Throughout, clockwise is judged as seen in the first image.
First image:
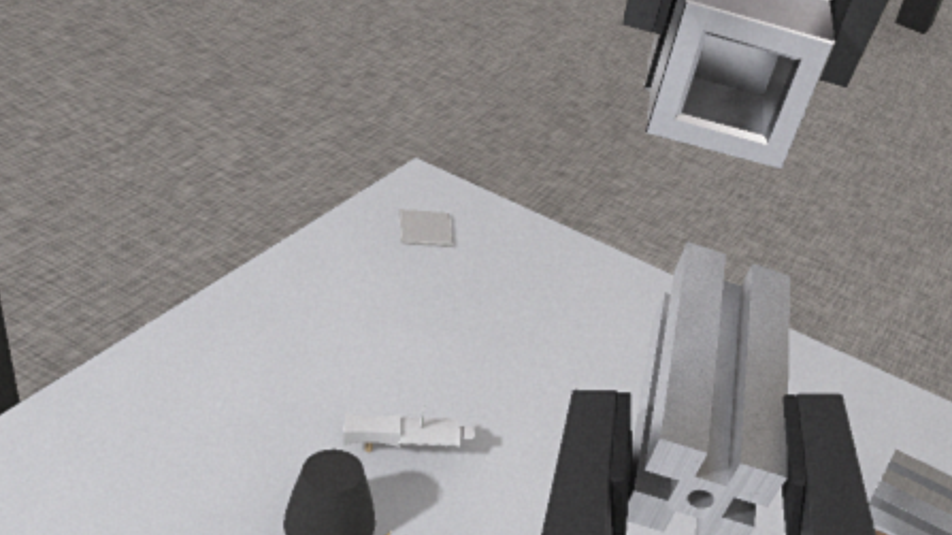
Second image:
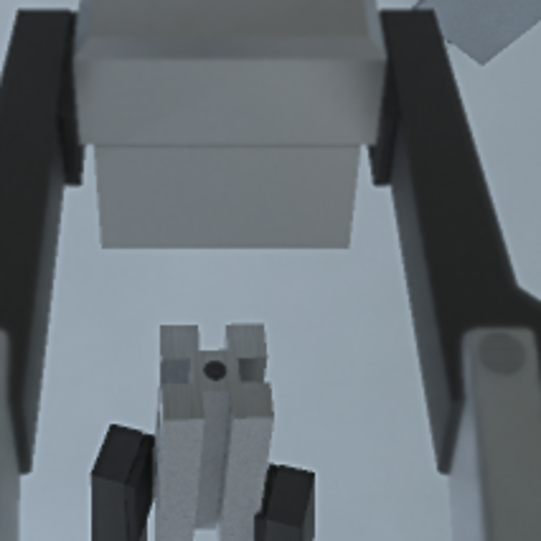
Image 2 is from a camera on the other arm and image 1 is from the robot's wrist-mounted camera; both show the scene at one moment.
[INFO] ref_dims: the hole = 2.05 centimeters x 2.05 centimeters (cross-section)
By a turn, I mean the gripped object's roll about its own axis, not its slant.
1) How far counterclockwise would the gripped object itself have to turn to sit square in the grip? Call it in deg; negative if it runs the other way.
19
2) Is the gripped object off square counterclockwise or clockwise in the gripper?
Clockwise
